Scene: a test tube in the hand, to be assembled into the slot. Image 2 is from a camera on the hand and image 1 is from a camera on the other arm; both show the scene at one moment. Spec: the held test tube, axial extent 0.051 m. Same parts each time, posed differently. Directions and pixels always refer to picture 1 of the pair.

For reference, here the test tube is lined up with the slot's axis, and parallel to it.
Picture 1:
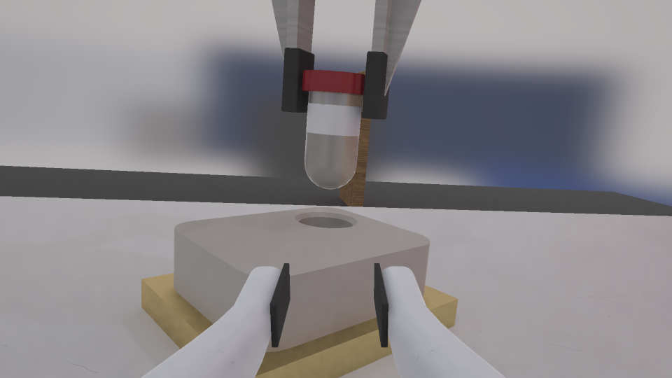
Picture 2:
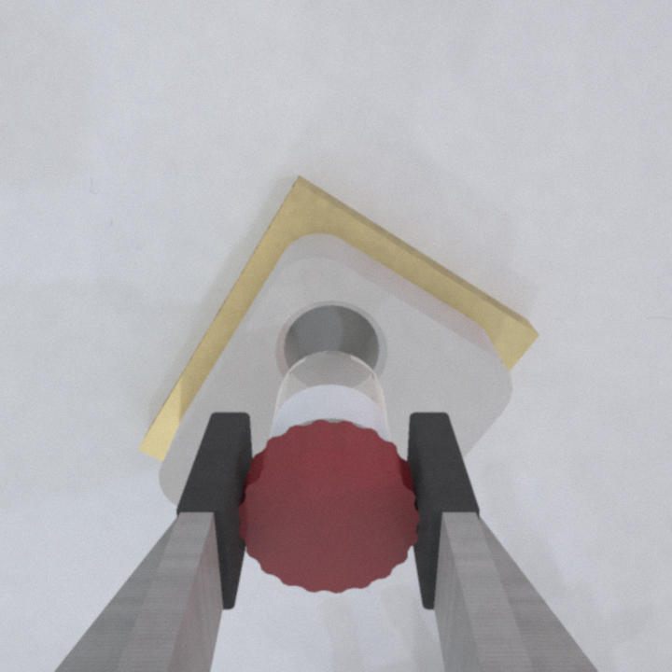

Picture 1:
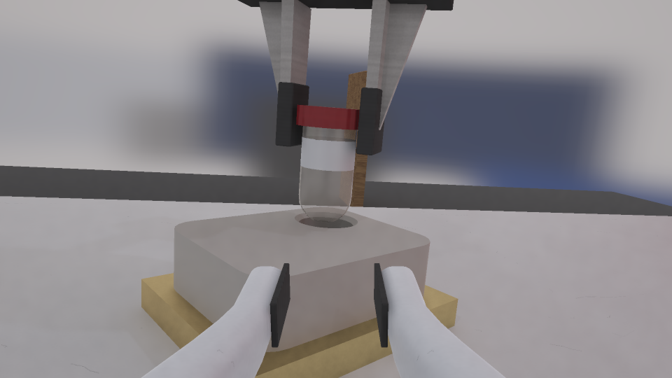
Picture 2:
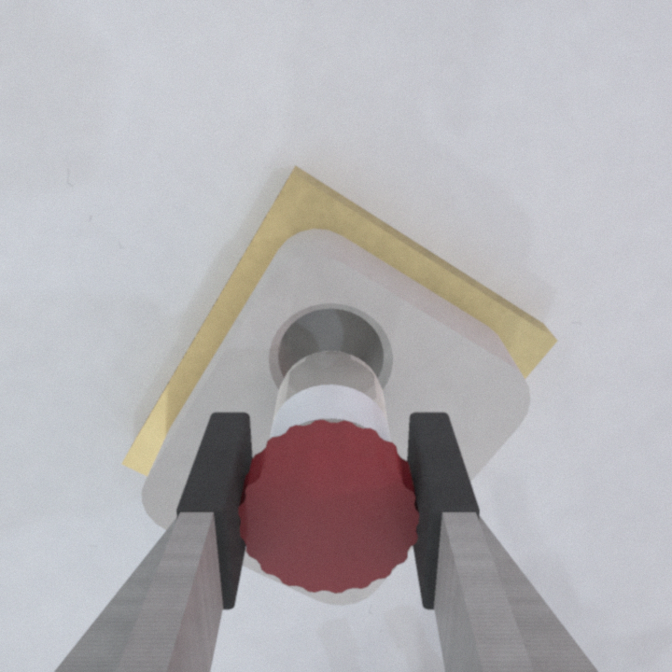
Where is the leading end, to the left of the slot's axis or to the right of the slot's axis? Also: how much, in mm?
1.3 mm left
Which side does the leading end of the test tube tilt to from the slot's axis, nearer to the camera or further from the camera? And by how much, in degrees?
0.0°
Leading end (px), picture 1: (323, 221)
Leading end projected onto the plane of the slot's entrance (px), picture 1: (323, 221)
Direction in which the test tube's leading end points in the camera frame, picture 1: [-0.08, 0.98, 0.19]

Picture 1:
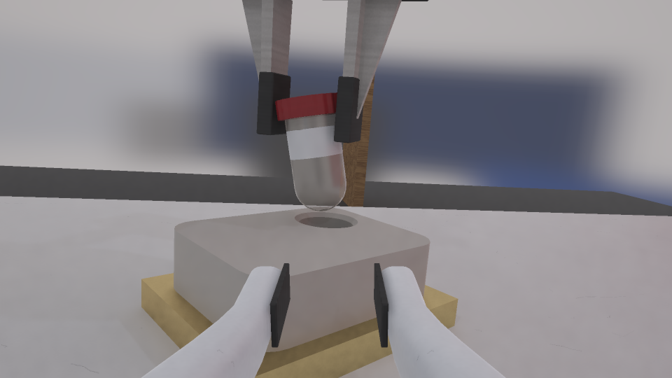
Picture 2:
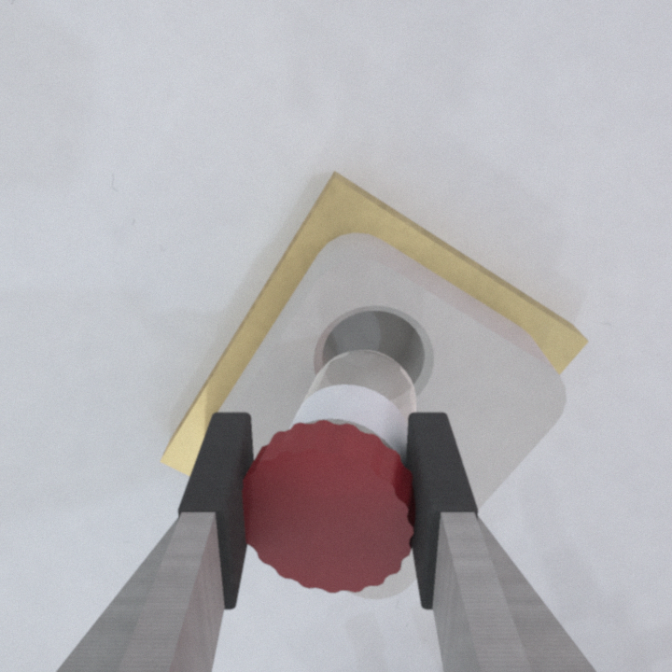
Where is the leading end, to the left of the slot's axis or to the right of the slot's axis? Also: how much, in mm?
1.5 mm left
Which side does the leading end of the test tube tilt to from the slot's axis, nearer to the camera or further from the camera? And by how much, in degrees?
2.5° nearer
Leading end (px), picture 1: (323, 210)
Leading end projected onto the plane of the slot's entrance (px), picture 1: (323, 220)
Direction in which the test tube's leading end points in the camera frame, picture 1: [0.13, 0.98, 0.14]

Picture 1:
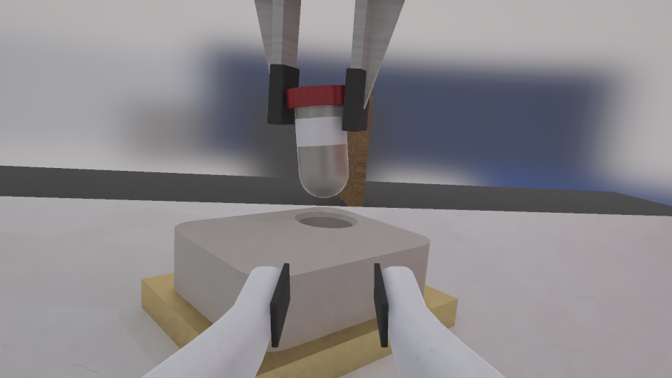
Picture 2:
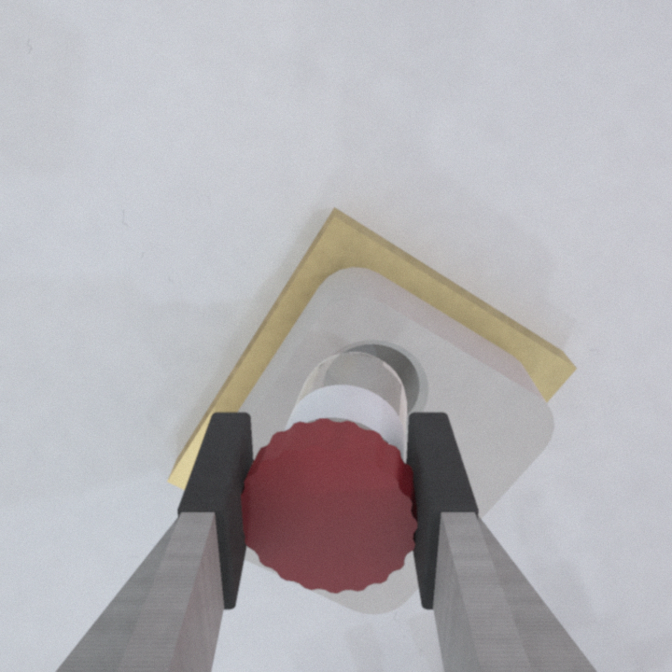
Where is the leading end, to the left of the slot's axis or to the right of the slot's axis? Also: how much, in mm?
1.2 mm left
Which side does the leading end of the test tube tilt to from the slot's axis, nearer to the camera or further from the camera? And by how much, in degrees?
2.8° nearer
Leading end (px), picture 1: (325, 197)
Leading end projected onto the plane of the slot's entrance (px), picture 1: (324, 215)
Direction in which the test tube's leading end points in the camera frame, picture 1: [0.06, 0.99, 0.14]
